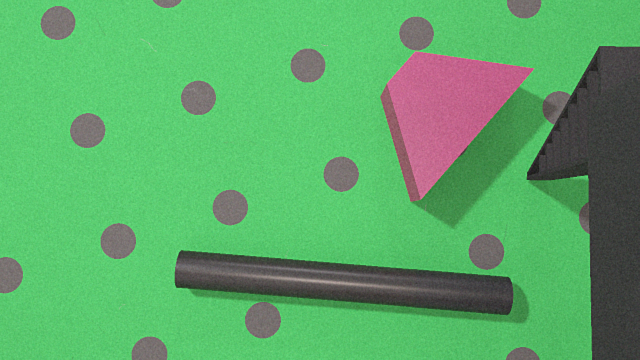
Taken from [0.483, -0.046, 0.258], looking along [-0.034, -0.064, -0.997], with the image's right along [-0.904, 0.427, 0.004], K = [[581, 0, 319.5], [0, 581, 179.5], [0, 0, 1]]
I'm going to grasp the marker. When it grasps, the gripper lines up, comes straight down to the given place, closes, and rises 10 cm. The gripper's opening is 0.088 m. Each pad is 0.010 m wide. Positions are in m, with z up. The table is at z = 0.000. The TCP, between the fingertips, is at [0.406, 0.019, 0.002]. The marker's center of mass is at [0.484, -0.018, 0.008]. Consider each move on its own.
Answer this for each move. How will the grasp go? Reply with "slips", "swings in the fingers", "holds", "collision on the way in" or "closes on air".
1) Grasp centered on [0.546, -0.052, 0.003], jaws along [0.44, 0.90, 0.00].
holds
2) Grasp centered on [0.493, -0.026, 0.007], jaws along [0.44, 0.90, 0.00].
holds
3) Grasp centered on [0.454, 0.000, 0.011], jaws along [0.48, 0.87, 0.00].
collision on the way in
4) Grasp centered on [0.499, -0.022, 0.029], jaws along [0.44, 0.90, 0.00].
closes on air
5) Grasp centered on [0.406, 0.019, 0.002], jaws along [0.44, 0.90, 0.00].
closes on air
